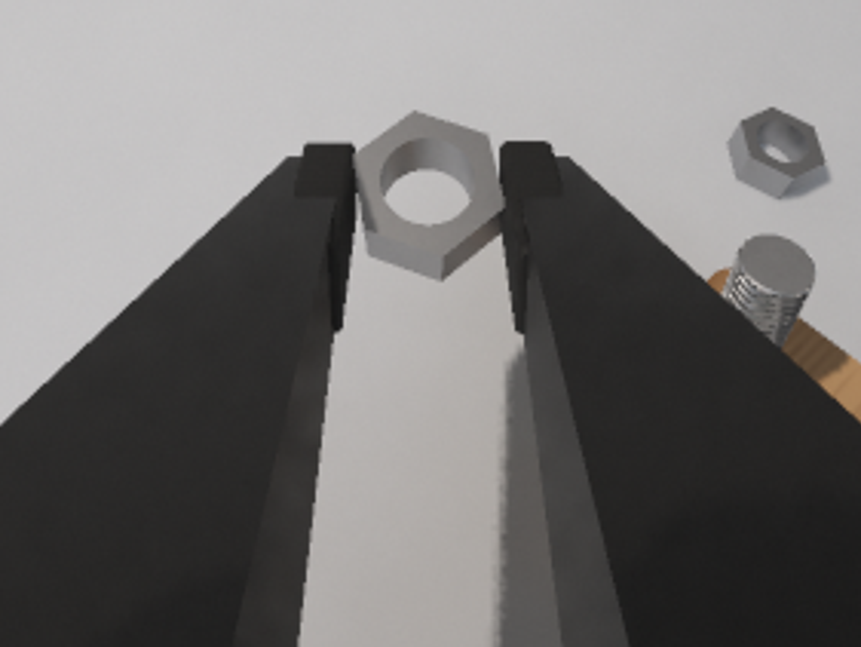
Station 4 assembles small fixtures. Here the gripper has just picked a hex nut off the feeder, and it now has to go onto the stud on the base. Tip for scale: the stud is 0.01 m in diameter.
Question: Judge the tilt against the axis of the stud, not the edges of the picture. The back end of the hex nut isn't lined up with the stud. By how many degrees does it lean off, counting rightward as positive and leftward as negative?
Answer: +5°

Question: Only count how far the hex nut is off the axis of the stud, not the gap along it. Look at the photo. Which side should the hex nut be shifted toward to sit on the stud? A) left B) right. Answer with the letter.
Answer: B

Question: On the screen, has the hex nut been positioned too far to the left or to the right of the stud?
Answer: It has been positioned too far to the left.

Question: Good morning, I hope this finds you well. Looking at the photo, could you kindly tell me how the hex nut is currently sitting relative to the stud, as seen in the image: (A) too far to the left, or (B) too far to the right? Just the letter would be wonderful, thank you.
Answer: A

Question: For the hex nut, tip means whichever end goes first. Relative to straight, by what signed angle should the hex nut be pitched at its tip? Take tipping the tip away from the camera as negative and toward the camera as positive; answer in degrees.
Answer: +14°
